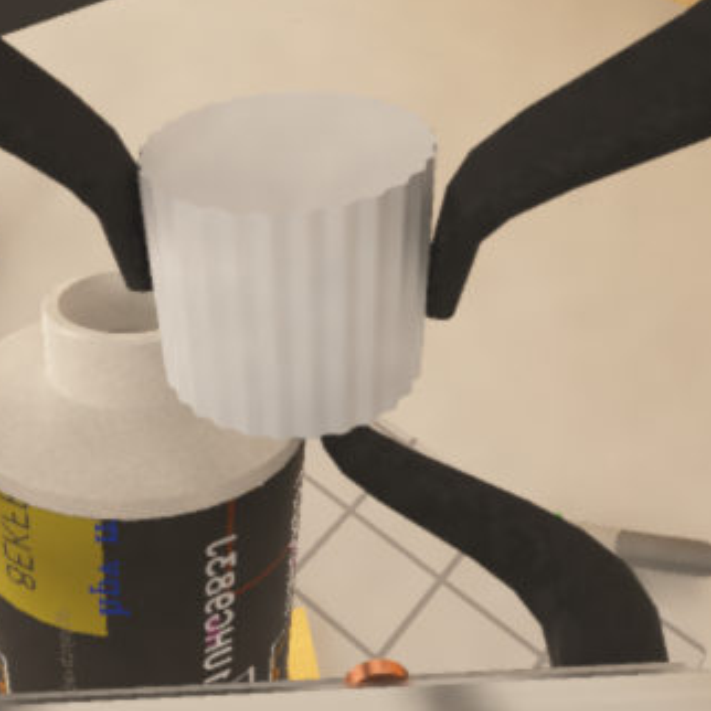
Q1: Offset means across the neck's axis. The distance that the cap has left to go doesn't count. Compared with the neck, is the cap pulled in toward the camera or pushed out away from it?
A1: Pulled in

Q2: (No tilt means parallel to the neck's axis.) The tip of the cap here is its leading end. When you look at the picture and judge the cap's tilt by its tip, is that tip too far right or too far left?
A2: The tip is too far right.

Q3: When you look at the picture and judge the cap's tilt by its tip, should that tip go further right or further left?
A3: The tip should go further left.

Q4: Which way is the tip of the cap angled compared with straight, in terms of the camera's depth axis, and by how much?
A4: Away from the camera, 7.2°

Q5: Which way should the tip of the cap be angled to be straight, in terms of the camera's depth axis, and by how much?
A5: Toward the camera, 7.2°

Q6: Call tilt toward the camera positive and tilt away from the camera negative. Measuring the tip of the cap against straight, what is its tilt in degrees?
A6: -7.2°

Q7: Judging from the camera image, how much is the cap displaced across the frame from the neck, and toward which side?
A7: 20.9 mm toward the right

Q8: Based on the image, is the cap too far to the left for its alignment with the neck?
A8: No

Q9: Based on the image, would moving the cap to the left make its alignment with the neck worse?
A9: No
